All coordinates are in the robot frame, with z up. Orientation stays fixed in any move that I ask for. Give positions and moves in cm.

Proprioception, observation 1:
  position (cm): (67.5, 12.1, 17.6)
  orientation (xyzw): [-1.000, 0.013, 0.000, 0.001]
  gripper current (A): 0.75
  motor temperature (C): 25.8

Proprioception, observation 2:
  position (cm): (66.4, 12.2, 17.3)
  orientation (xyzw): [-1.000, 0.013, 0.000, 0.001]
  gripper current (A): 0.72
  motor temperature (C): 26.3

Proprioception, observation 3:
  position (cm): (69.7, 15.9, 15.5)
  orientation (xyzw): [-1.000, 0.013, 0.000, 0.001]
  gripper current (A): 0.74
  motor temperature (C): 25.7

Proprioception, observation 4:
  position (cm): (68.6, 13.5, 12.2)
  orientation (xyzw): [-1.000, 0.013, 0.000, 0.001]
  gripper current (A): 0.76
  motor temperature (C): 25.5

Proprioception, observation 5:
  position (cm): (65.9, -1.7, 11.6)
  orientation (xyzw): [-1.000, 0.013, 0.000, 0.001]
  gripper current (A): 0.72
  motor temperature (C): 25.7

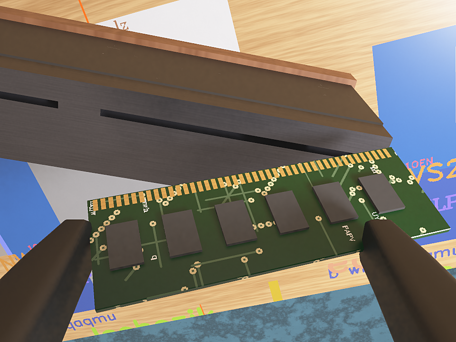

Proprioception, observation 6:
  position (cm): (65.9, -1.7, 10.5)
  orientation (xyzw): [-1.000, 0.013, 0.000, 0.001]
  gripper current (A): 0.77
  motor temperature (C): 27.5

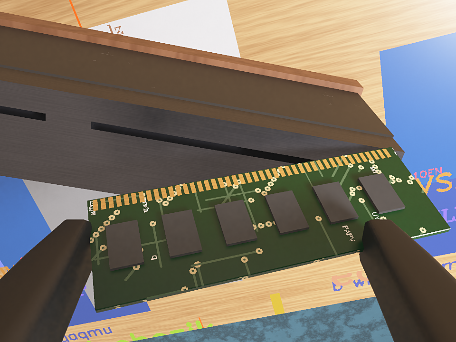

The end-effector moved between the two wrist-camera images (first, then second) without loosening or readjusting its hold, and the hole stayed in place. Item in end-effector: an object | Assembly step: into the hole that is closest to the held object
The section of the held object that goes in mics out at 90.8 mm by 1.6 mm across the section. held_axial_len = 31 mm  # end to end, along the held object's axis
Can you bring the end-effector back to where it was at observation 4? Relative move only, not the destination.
(2.7, 15.2, 1.7)
